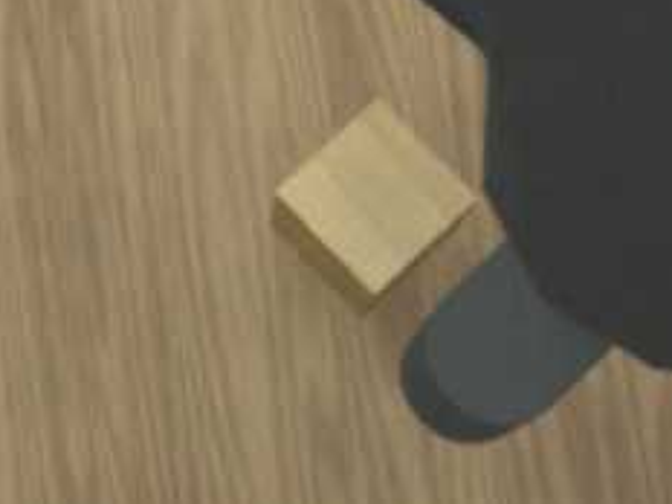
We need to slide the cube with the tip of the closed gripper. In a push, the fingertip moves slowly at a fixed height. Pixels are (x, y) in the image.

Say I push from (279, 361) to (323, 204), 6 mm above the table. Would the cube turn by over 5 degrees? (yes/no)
yes
